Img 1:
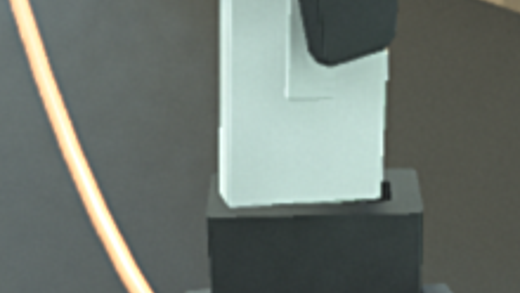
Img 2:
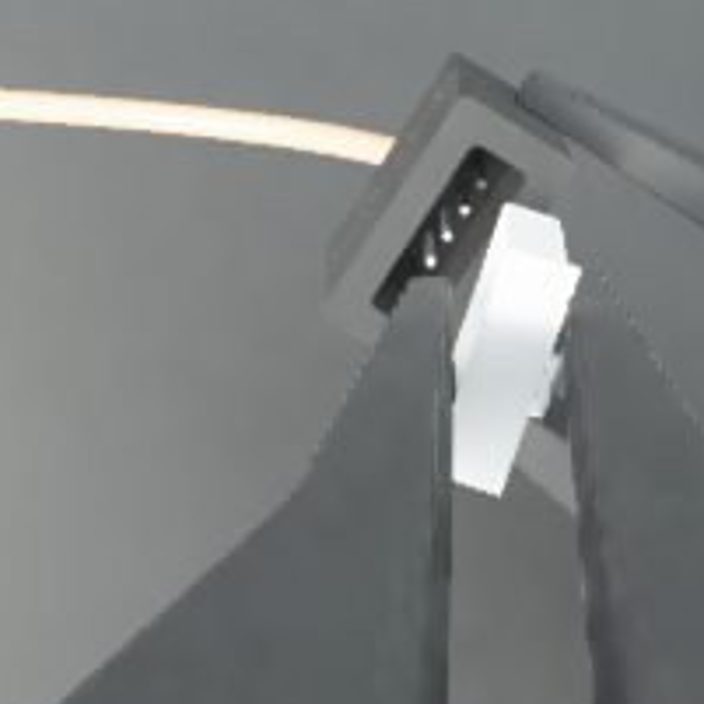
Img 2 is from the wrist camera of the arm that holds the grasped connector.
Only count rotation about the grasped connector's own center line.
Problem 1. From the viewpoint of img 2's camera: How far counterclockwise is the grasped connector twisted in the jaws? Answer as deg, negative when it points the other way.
-21
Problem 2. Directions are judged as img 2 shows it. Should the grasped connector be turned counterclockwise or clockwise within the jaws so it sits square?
Counterclockwise
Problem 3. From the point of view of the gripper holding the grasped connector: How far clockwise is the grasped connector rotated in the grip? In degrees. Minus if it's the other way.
21
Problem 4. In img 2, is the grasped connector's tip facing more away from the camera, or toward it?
Away
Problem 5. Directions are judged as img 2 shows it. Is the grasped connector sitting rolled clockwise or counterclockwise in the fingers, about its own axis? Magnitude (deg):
21 deg clockwise
